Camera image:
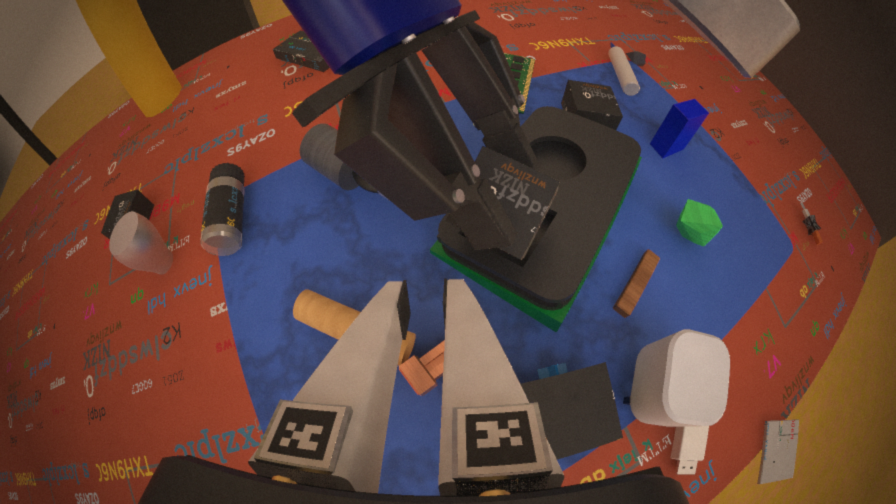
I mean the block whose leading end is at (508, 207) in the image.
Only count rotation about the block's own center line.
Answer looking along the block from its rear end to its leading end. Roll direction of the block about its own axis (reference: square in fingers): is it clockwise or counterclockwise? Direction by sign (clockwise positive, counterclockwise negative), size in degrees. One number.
10
